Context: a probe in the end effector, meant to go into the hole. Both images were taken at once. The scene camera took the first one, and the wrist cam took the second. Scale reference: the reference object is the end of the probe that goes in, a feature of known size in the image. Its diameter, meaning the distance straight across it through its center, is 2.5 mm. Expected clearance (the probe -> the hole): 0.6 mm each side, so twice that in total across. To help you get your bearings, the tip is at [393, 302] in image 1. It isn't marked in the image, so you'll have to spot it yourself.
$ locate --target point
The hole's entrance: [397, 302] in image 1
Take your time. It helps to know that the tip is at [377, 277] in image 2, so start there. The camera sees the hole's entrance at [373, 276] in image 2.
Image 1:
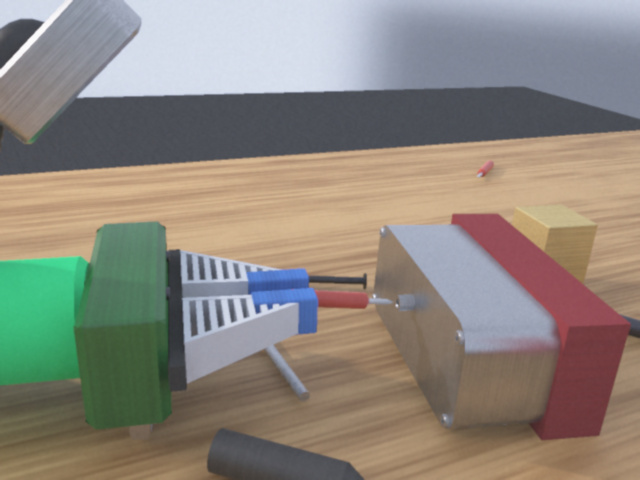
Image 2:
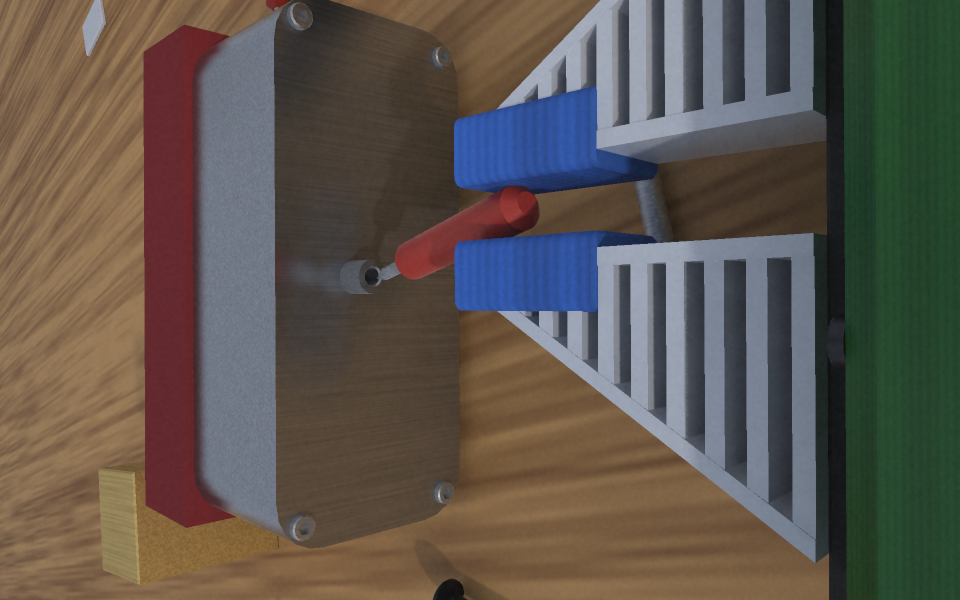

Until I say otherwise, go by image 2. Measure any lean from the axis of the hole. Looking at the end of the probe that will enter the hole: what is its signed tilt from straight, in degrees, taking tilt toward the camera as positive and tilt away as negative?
-10°

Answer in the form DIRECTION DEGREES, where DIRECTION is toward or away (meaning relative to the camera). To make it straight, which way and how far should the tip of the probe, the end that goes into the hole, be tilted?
toward 10

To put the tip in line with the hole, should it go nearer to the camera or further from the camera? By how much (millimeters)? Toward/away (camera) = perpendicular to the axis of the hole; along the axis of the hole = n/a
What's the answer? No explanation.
0.3 mm further
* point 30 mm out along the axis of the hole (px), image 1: [333, 304]
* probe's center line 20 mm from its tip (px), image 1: [354, 300]
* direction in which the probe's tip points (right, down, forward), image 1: [0.89, 0.08, 0.44]
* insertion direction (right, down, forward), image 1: [0.98, -0.01, 0.21]
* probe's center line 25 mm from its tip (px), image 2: [437, 248]
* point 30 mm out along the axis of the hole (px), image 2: [471, 272]
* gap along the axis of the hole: 1.9 mm
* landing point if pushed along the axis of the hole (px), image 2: [371, 278]
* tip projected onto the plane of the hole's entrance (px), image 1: [397, 301]
